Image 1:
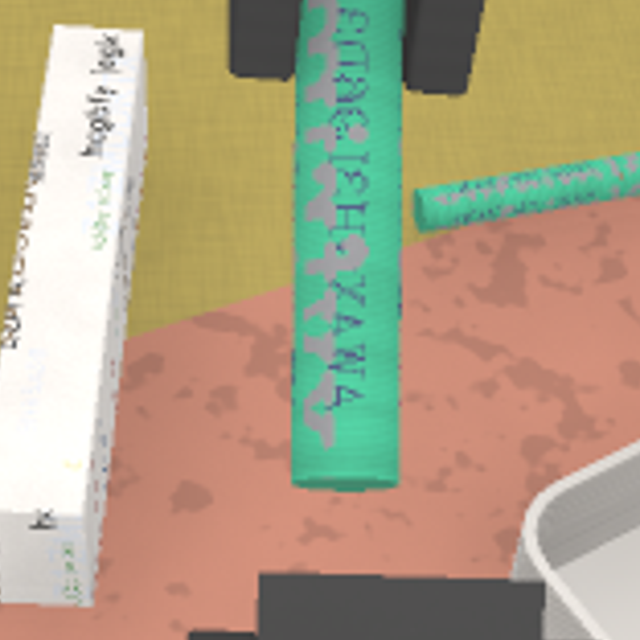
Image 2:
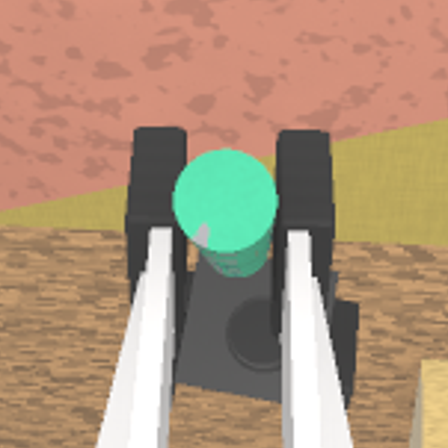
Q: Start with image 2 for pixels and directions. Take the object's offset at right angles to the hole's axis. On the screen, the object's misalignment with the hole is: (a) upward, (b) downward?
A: (a) upward

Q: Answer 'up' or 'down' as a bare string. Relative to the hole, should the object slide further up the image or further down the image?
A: down

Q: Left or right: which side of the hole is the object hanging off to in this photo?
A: left

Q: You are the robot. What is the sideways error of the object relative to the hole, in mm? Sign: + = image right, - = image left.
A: -4.6 mm
